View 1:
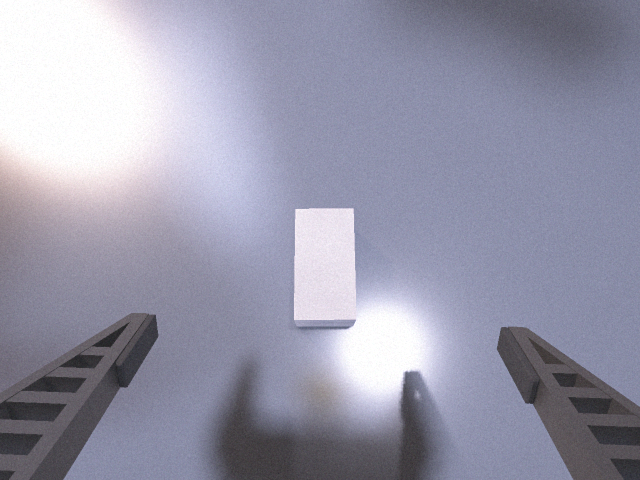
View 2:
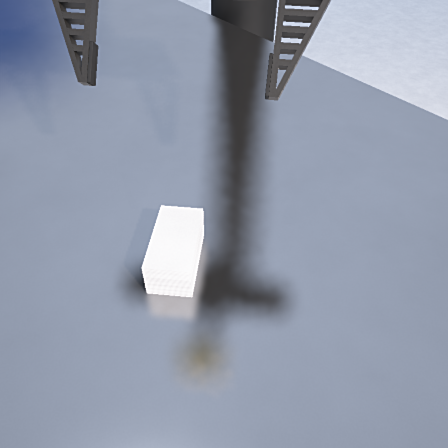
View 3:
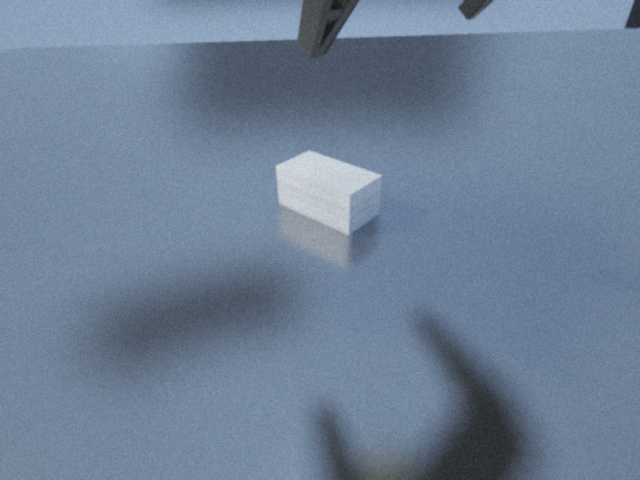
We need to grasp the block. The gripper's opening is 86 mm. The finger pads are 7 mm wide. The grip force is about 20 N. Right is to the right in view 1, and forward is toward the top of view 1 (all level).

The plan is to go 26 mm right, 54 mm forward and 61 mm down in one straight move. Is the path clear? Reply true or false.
true
